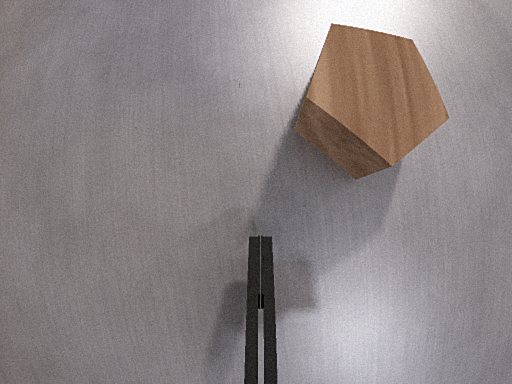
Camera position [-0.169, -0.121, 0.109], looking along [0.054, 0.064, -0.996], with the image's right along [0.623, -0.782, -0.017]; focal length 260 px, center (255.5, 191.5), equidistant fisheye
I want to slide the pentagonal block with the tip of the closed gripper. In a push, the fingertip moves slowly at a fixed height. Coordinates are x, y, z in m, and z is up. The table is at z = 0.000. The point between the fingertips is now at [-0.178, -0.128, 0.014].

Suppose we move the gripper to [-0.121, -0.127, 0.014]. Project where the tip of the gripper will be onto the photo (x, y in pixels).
[348, 126]

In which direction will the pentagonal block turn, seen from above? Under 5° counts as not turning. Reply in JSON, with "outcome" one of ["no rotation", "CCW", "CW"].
{"outcome": "no rotation"}

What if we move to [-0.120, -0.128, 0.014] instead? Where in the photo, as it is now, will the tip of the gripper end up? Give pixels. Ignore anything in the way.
[350, 127]

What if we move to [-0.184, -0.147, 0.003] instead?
[287, 278]
